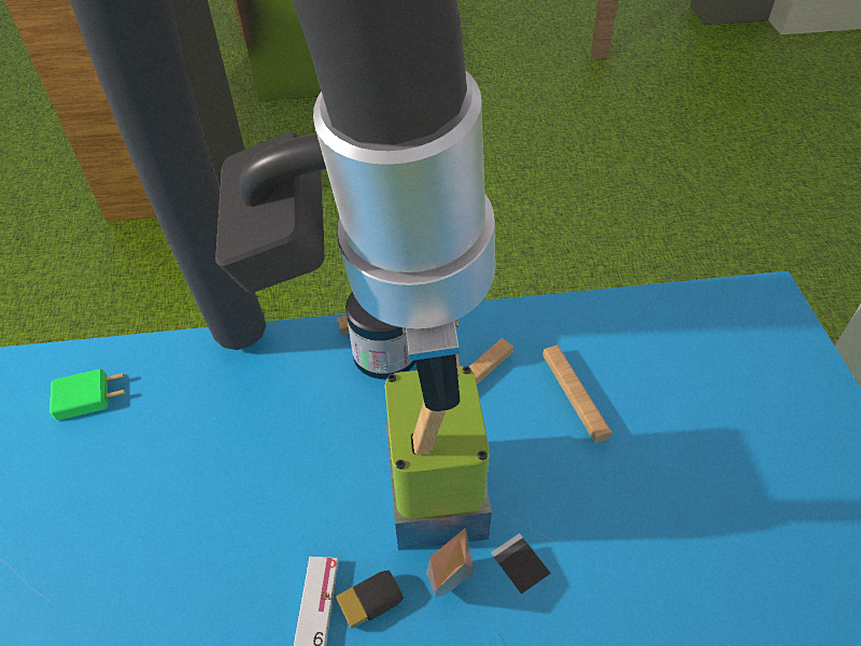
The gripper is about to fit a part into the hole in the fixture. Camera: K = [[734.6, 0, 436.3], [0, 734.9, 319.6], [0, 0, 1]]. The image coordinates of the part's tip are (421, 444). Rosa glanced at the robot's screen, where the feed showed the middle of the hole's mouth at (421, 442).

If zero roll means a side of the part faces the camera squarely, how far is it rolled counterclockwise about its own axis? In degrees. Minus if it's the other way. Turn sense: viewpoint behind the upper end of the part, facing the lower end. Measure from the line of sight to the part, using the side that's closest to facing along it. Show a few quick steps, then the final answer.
Across its lower end, its midline runs from (413, 444) to (429, 443)
Square to the camera, that would run from (413, 441) to (429, 446)
So it's rolled about 23° counterclockwise
Answer: 23
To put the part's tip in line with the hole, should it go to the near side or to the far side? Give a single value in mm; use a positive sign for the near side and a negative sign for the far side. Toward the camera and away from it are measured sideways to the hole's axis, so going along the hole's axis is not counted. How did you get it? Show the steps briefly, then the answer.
Lower end at (421, 444), hole at (421, 442)
Gap along the axis ≈ 1.7 mm
Pushed straight in, it lands at (421, 445)
Its miss has a component of 2.7 px to the near side
Scale that way ≈ 1.31 px/mm
Offset = 2.7 / 1.31 = 2.1 mm
Answer: -2.1
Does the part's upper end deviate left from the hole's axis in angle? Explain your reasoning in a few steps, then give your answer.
Lower end at (421, 444)
30 mm back along its center line: (429, 422)
If it were straight, that would be at (420, 418)
The difference has a component of 8.5 px right
At about 1.6 px/mm, that's 8.5 / 1.6 = 5.3 mm
Its upper end leans asin(5.3 / 30) = 10° that way, so its lower end points left
Answer: no
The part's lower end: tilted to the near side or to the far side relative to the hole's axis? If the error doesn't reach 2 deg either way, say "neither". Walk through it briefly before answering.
Lower end at (421, 444)
30 mm back along its center line: (429, 422)
If it were straight, that would be at (420, 418)
The difference has a component of 3.9 px to the near side
At about 1.35 px/mm, that's 3.9 / 1.35 = 2.9 mm
Its upper end leans asin(2.9 / 30) = 6° that way, so its lower end points to the far side
Answer: far side
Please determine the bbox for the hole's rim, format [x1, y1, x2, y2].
[410, 430, 432, 455]
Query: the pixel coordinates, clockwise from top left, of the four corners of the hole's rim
(410, 433), (429, 430), (432, 452), (412, 455)
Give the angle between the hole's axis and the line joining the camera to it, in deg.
32
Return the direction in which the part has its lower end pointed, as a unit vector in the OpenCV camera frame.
[-0.17, 0.58, 0.79]
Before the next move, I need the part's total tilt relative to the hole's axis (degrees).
12
